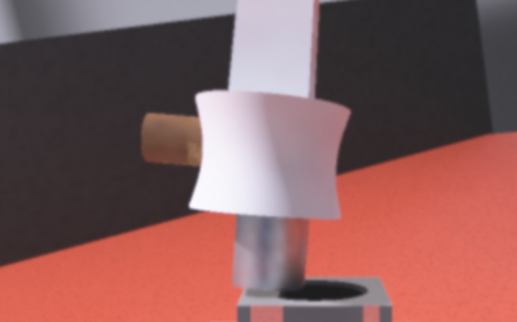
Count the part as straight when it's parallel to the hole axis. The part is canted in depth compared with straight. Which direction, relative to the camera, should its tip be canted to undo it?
Away from the camera

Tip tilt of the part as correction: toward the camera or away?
As correction, the tip should be tilted 4° away from the camera.

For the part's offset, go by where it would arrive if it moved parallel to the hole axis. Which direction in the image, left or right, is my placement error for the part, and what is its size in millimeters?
Left, 8.9 mm

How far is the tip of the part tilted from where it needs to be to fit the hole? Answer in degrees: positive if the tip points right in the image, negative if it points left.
-5°

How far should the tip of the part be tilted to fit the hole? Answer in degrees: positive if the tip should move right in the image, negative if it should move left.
+5°
